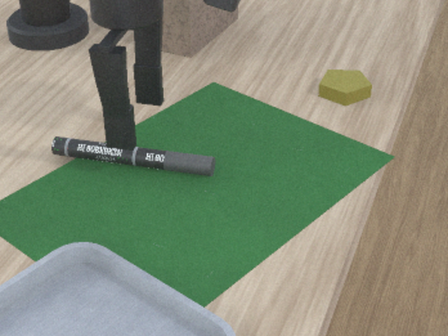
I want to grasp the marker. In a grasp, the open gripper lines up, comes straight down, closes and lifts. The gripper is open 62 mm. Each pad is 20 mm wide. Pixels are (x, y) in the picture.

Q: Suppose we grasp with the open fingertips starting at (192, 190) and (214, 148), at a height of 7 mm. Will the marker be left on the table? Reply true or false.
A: false
